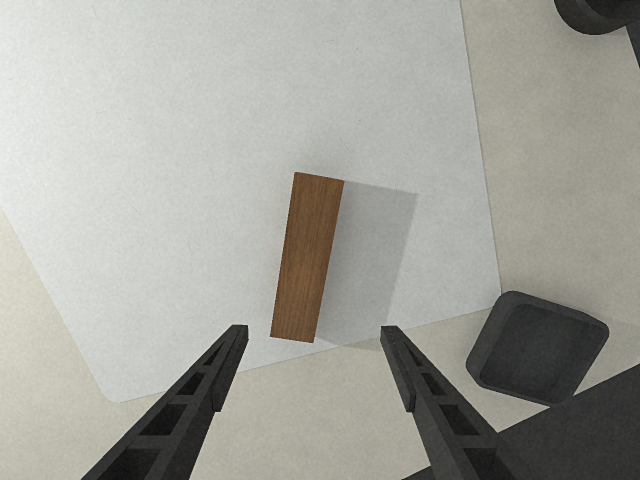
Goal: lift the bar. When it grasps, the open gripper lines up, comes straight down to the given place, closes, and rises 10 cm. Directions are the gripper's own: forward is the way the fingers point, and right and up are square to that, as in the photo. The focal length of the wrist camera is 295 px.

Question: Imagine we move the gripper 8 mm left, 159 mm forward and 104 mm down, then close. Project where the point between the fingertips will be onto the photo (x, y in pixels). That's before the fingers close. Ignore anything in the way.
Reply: (307, 339)

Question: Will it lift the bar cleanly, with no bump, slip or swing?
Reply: No.

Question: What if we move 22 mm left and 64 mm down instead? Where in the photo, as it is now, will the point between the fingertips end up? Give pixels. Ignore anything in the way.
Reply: (266, 454)

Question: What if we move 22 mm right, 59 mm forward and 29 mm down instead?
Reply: (349, 323)

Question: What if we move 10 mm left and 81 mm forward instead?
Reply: (300, 268)

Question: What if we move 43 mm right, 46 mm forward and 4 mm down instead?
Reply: (389, 295)
